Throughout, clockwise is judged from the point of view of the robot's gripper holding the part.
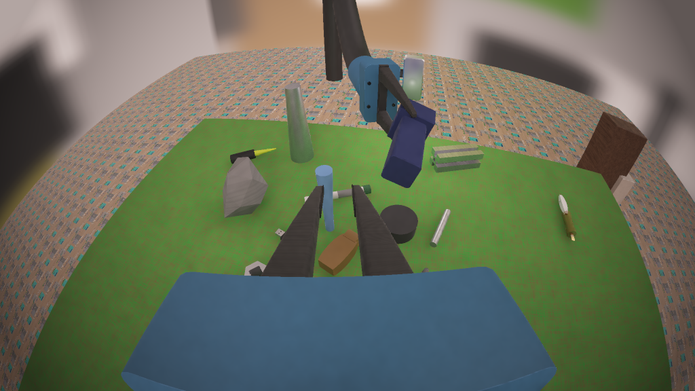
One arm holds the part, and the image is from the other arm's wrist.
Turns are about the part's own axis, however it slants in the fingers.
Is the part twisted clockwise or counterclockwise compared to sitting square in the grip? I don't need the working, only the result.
Counterclockwise
